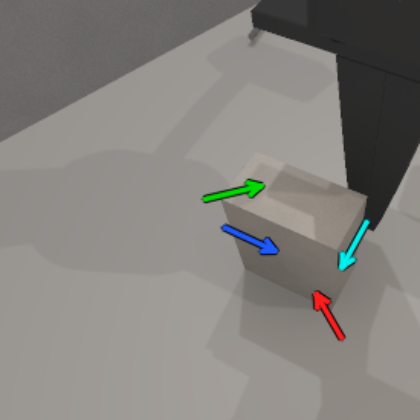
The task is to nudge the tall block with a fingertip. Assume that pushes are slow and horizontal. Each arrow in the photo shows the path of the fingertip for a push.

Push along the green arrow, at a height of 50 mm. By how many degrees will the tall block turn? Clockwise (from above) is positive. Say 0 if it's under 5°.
13
